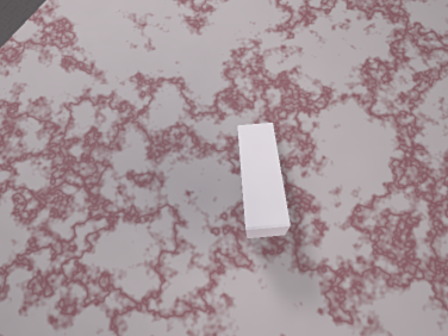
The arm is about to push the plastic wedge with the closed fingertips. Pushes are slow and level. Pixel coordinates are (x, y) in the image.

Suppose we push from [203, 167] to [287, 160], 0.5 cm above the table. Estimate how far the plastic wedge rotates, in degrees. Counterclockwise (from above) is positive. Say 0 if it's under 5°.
-46
